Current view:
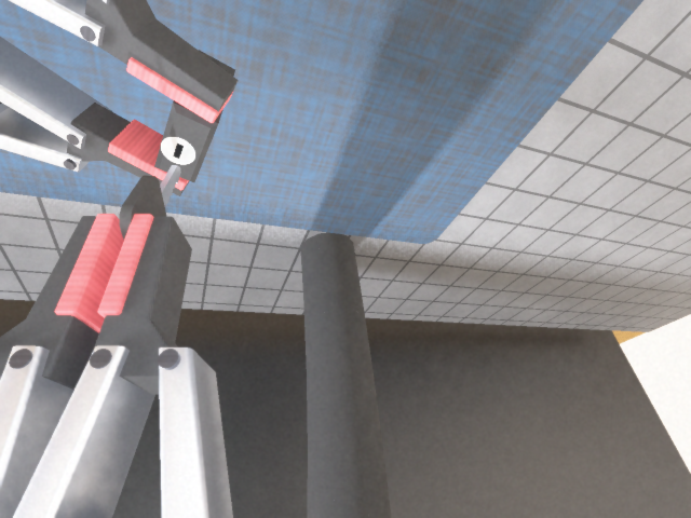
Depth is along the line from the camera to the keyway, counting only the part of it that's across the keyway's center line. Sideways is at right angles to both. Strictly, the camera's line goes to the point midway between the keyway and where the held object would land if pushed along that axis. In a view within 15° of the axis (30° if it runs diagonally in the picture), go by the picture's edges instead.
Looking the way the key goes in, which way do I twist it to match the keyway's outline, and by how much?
Clockwise, 24°

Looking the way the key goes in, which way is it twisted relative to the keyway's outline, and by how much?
Counterclockwise, 24°

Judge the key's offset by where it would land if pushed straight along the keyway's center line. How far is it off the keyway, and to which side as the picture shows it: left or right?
2.3 mm to the right

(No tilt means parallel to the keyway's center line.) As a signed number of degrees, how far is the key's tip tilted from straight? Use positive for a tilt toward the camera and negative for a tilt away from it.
-10°

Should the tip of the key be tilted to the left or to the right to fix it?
The tip should be tilted to the left.

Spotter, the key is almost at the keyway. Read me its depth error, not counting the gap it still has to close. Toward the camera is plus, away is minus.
-5.4 mm

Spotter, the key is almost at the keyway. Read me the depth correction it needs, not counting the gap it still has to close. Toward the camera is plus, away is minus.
+5.4 mm
